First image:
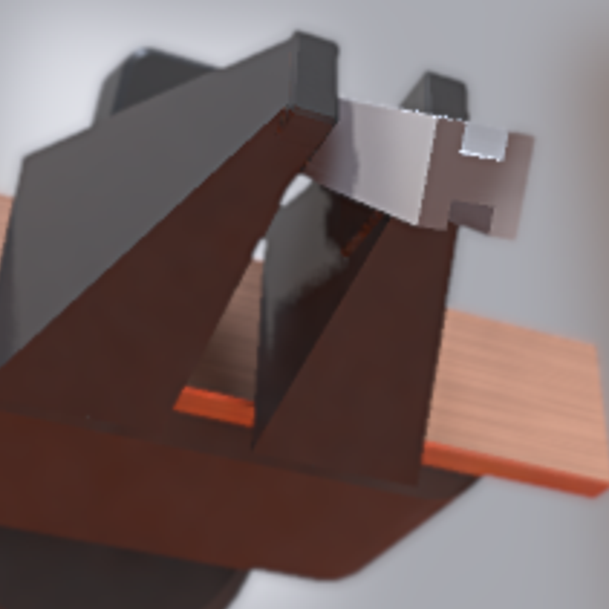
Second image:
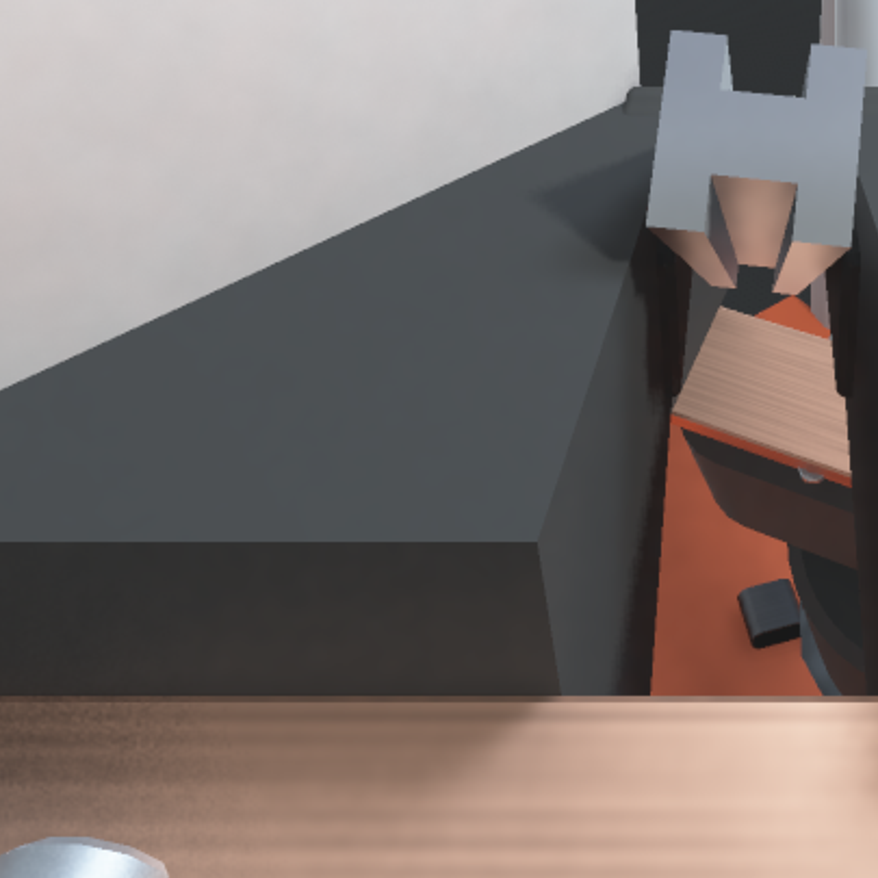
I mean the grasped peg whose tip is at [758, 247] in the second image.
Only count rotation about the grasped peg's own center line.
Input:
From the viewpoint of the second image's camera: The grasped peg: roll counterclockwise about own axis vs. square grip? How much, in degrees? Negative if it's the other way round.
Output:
-6

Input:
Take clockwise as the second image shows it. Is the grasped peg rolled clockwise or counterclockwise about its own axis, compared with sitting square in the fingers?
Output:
Clockwise
